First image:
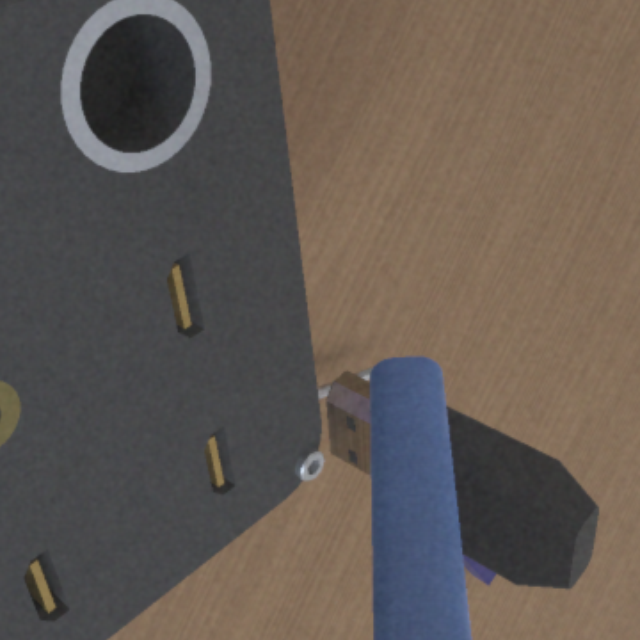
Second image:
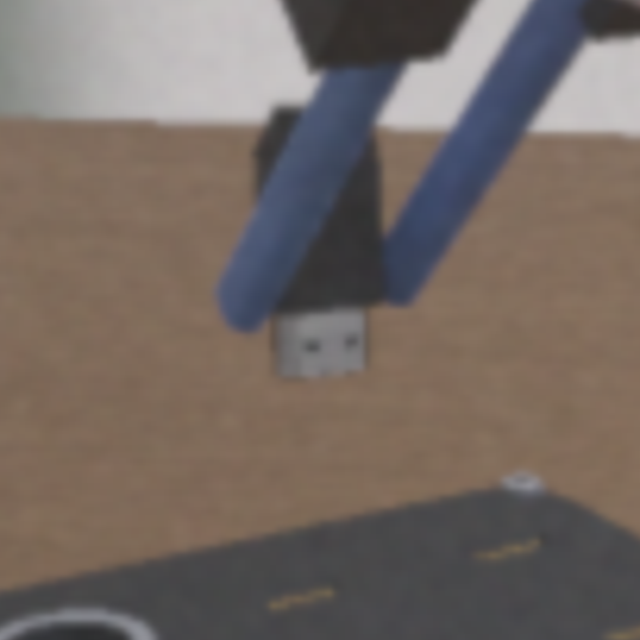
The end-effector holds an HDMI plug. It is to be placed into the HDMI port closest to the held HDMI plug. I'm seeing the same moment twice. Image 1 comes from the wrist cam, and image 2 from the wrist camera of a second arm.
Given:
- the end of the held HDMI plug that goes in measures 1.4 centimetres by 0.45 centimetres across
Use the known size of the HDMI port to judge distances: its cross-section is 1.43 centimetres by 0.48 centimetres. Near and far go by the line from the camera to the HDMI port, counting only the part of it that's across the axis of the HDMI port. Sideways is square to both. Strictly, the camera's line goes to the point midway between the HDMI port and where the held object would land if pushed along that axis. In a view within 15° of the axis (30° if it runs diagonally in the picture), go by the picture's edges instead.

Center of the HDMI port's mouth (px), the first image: [185, 299]
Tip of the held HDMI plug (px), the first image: [337, 417]
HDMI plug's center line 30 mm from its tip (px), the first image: [534, 522]
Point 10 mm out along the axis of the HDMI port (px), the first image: [227, 323]
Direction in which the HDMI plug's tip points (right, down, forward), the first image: [-0.77, -0.34, 0.54]
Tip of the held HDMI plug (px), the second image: [325, 372]
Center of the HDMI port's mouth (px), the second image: [298, 594]
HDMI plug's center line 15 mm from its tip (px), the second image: [321, 264]
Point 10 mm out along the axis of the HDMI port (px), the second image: [295, 528]
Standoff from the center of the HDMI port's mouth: 32.0 mm
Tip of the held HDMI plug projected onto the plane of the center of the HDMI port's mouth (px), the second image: [333, 586]
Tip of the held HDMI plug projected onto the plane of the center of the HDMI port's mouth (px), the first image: [190, 329]
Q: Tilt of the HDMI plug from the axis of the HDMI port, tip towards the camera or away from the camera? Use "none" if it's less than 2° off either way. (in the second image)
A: Towards
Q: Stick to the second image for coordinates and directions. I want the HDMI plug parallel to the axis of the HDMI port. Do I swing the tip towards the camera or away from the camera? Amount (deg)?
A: Away, 6°
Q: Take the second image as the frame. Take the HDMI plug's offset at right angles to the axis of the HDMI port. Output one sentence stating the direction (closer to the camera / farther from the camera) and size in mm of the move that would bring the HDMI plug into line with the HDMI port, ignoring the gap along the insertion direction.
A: Move it 2.3 mm closer to the camera.
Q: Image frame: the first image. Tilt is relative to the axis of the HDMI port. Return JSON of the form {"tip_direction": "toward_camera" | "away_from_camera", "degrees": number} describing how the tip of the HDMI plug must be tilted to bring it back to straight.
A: {"tip_direction": "away_from_camera", "degrees": 5}
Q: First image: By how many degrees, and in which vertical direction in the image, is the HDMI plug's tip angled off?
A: 3° down
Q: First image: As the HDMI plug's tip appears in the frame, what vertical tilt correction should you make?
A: Tip tilted up
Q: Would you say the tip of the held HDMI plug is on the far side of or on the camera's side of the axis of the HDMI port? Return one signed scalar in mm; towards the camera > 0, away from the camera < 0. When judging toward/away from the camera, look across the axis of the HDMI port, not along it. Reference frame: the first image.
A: -4.4
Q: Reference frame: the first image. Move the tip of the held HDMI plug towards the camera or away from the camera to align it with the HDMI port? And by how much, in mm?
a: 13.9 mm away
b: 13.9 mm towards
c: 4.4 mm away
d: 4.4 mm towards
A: d
